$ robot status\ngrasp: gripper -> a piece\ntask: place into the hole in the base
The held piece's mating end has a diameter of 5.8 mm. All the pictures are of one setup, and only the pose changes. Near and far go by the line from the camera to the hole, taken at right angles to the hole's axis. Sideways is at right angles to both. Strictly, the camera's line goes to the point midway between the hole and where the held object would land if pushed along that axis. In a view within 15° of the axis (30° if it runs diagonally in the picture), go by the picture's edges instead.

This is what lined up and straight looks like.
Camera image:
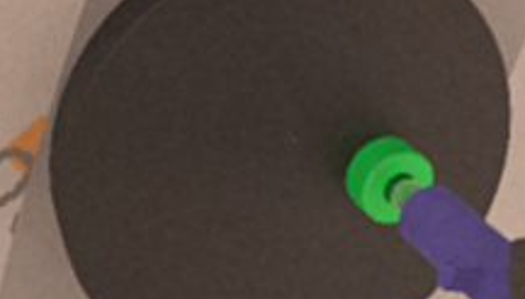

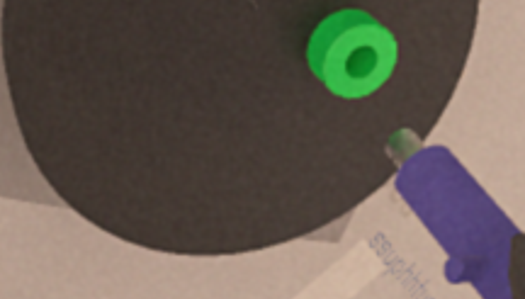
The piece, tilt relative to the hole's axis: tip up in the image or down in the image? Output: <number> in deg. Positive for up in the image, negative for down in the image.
5
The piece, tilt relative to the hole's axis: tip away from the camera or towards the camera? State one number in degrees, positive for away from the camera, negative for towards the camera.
-8
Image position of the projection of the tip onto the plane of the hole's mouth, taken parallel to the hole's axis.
(365, 107)

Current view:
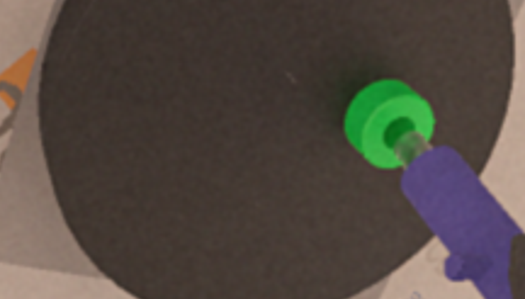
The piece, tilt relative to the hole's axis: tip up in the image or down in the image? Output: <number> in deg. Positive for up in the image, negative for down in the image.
7
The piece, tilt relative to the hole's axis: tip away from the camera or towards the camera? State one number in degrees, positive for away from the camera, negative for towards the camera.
-8
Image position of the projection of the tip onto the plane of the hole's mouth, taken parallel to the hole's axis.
(398, 135)

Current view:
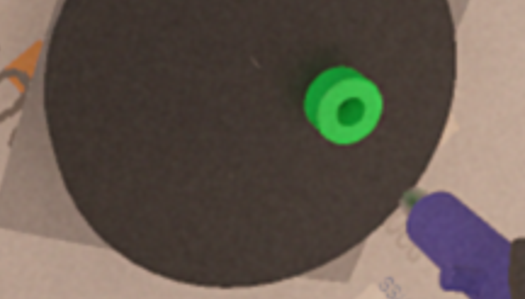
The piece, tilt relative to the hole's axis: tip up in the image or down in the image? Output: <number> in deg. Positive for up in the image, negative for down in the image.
0
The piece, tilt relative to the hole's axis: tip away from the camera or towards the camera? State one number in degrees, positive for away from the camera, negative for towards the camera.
4
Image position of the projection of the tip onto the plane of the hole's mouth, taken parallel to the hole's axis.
(349, 140)

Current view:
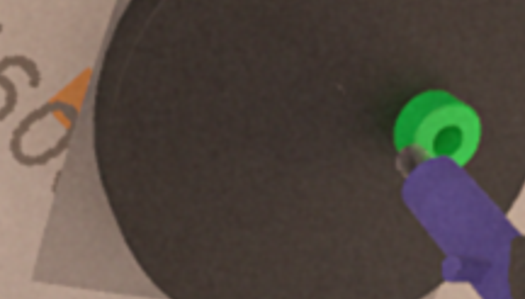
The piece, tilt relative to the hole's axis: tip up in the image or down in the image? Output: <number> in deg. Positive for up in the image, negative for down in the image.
8
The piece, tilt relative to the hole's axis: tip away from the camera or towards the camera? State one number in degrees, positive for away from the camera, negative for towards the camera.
-7
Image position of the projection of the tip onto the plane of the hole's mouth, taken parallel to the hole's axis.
(407, 155)
